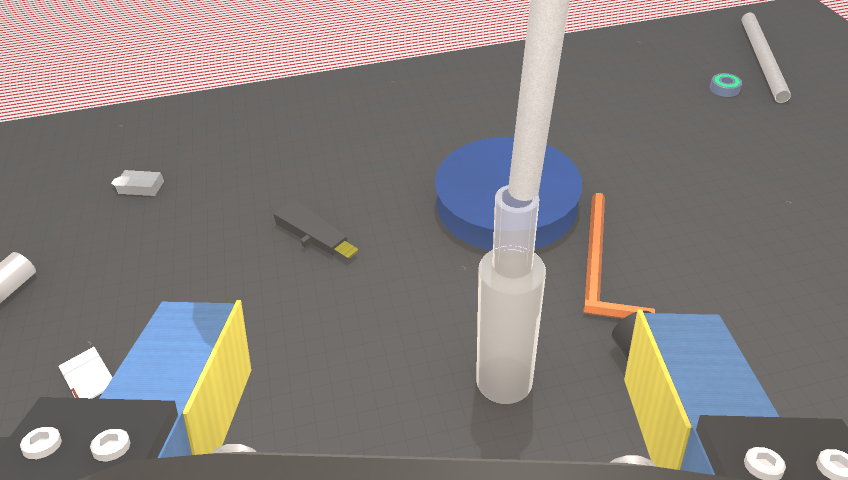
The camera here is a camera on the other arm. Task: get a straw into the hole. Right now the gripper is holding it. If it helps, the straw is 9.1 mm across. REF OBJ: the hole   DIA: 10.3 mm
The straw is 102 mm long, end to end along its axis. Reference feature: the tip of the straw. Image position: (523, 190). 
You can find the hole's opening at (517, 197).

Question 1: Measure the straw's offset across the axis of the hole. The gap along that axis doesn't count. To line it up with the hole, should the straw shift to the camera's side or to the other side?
the other side
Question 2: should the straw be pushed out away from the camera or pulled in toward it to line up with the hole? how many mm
pushed out away from the camera, 9 mm
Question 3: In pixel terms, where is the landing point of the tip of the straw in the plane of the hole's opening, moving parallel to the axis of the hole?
(521, 217)
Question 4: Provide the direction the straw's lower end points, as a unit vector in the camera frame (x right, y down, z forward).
[0.00, 0.68, 0.73]
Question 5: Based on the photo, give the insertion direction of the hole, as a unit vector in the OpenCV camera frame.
[0.04, 0.71, 0.70]
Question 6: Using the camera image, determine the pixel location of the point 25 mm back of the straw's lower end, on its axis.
(532, 123)
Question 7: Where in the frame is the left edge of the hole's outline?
(501, 196)
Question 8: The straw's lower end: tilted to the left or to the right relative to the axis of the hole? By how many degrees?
3° left
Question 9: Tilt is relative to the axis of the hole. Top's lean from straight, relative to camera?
2° toward the camera.
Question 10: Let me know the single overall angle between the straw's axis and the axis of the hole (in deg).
3
